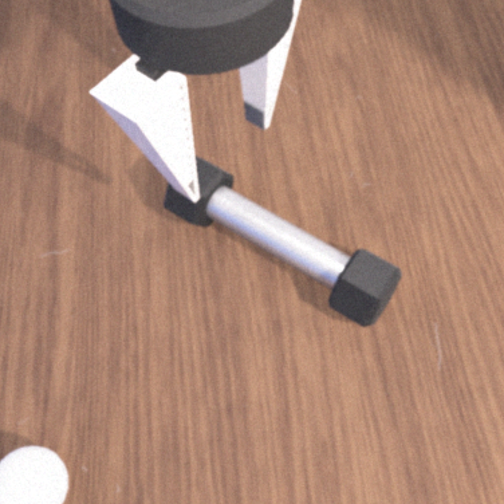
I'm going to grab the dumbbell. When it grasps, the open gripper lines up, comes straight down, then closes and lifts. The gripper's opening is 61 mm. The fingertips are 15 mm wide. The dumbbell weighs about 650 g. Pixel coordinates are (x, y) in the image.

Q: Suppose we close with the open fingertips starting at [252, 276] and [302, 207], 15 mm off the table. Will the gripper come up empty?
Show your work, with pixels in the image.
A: Way in: clear.
The fingers overlap it by 18 mm from their tips.
Width at the pads: 23 mm
Once gripped, the pads press on it head-on.
Weight: about 650 g
Center of mass: [278, 237], 1 mm horizontally from the middle of where it's gripped
The pads can hold that.
Answer: No.
